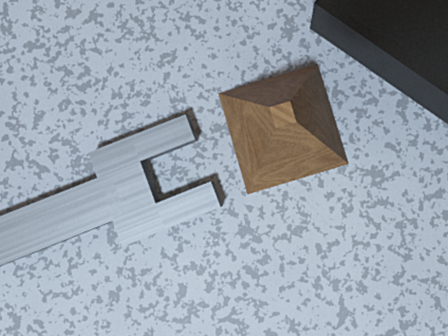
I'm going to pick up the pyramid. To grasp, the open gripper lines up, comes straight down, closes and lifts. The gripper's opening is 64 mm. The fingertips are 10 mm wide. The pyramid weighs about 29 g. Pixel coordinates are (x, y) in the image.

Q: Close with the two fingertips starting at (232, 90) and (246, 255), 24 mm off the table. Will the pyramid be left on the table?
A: Yes
